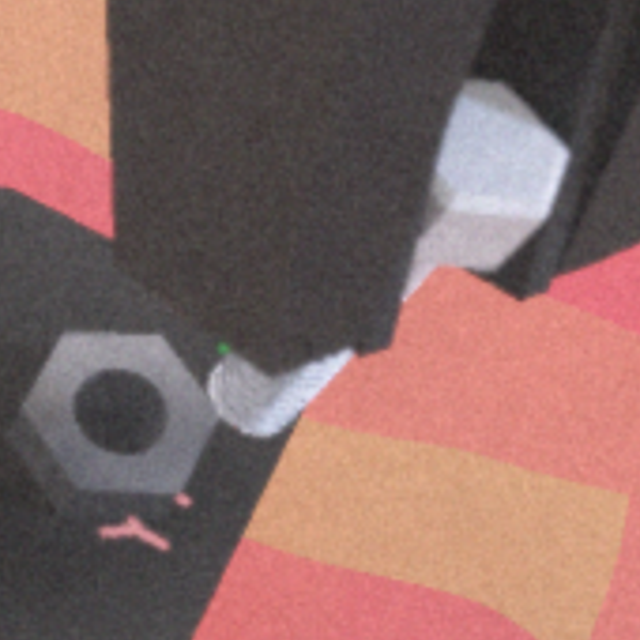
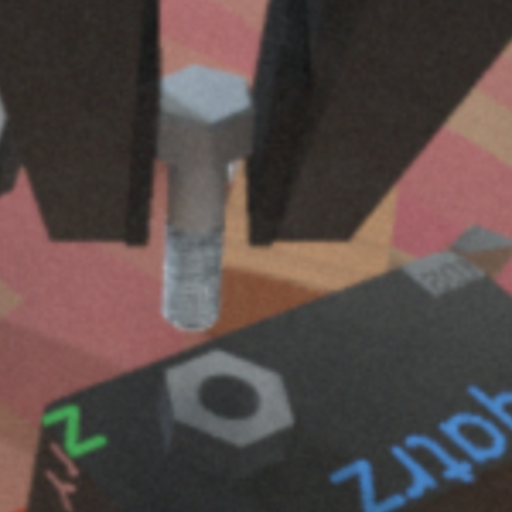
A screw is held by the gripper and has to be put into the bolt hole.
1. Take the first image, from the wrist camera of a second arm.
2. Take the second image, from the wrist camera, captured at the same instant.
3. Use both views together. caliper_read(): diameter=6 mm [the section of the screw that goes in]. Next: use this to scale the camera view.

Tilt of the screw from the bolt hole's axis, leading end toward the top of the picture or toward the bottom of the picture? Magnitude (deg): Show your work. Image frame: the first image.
Leading end at [249, 398]
20 mm back along its center line: [404, 223]
If it were straight, that would be at [375, 253]
The difference has a component of 33.8 px toward the top of the picture
At about 15.64 px/mm, that's 33.8 / 15.64 = 2.2 mm
Its rear end leans asin(2.2 / 20) = 6° that way, so its leading end points toward the bottom of the picture
Answer: Down, 6 degrees
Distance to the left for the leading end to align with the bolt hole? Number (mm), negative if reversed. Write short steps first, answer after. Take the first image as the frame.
Leading end at [249, 398], bolt hole at [120, 411]
Gap along the axis ≈ 7.0 mm
Pushed straight in, it lands at [214, 439]
Its miss has a component of 89.2 px to the right
Scale that way ≈ 13.88 px/mm
Offset = 89.2 / 13.88 = 6.4 mm
Answer: +6.4
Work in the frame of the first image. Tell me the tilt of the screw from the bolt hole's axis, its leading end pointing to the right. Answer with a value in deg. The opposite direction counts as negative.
-6
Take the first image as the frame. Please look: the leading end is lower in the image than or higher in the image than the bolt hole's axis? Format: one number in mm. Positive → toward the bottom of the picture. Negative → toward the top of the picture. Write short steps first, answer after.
Leading end at [249, 398], bolt hole at [120, 411]
Gap along the axis ≈ 7.0 mm
Pushed straight in, it lands at [214, 439]
Its miss has a component of 27.8 px toward the bottom of the picture
Scale that way ≈ 12.96 px/mm
Offset = 27.8 / 12.96 = 2.1 mm
Answer: +2.1
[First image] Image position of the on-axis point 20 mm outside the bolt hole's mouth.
[214, 278]
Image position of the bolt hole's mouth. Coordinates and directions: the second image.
[229, 396]
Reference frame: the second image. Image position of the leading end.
[190, 312]
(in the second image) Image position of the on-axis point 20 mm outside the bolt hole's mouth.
[269, 245]
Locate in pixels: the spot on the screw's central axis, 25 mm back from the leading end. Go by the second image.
[200, 116]
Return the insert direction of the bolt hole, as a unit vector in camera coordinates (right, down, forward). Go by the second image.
[-0.14, 0.82, 0.56]
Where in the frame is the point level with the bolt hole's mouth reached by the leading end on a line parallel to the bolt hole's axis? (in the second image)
[178, 362]
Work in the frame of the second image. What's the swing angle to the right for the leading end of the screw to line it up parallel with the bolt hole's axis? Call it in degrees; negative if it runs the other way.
-7
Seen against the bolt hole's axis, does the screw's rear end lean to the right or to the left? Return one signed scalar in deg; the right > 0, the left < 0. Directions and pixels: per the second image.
-7
